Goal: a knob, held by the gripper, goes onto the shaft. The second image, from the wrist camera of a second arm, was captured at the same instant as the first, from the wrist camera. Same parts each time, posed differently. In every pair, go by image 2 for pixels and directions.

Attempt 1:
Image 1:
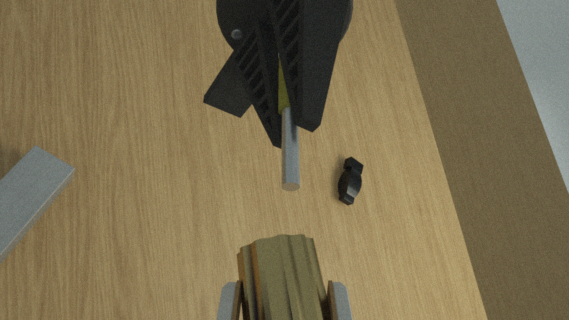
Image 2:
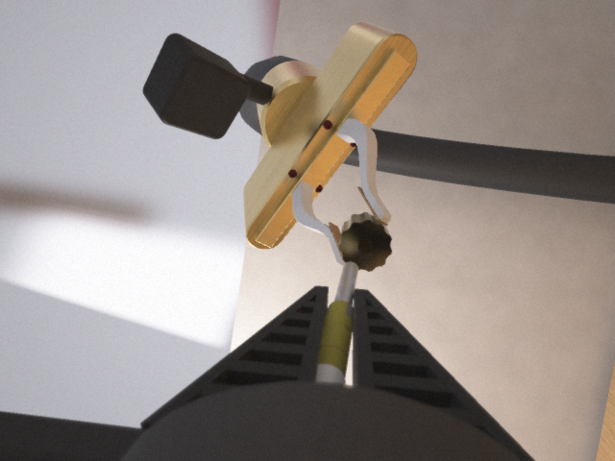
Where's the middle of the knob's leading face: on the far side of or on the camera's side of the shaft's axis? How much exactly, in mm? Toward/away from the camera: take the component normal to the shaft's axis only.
Camera's side, 2 mm

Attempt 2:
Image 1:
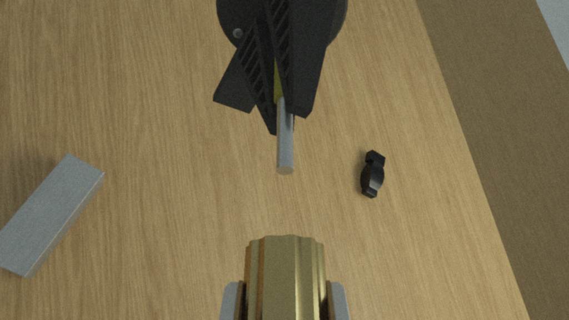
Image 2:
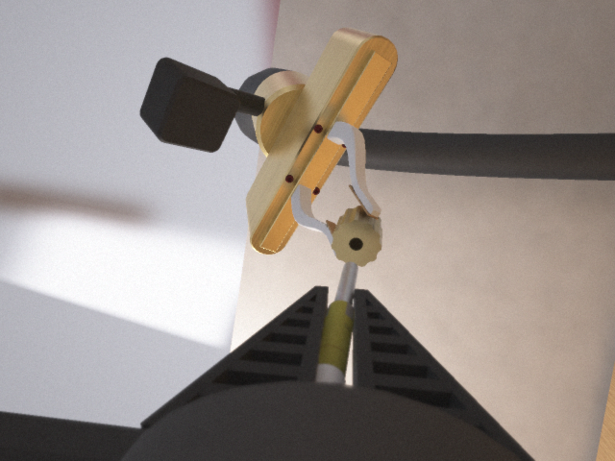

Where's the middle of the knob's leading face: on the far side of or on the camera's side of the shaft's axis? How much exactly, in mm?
0 mm

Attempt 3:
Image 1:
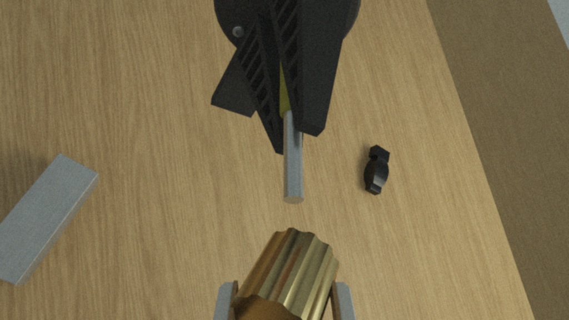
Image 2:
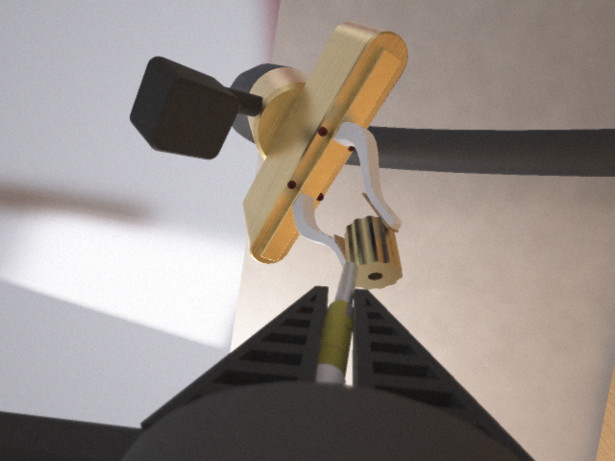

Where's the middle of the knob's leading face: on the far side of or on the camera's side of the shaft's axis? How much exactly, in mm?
Far side, 7 mm
